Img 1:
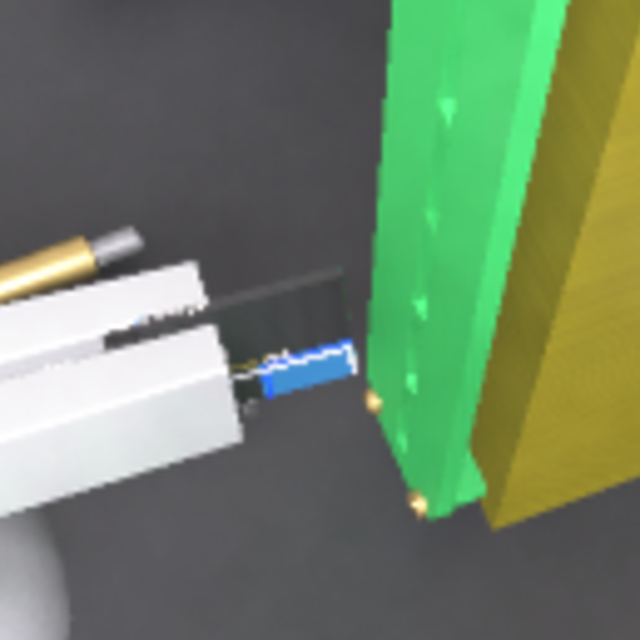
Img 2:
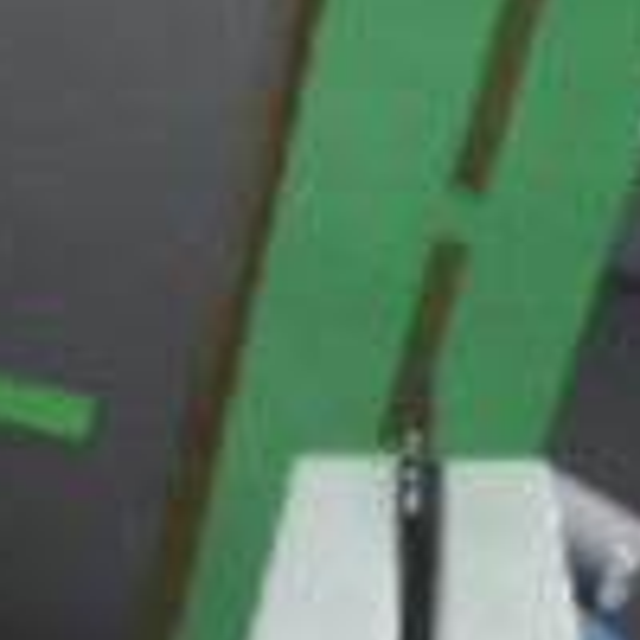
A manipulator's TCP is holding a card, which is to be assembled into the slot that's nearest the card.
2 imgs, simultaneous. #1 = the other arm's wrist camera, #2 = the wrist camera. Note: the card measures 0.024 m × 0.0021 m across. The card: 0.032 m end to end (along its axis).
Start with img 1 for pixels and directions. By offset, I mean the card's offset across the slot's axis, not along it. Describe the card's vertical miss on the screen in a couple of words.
Too far down
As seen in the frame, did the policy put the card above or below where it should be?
Below
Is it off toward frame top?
No
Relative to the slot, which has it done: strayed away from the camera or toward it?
away
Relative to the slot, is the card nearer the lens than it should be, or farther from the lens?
Farther
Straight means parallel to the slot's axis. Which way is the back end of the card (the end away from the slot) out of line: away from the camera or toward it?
Away from the camera
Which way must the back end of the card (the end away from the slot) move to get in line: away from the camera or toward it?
Toward it
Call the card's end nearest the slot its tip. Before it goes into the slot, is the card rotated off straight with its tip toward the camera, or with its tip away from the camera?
It's rotated with its tip toward the camera.
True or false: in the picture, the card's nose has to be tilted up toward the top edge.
True
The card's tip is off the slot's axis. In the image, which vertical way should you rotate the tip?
Up
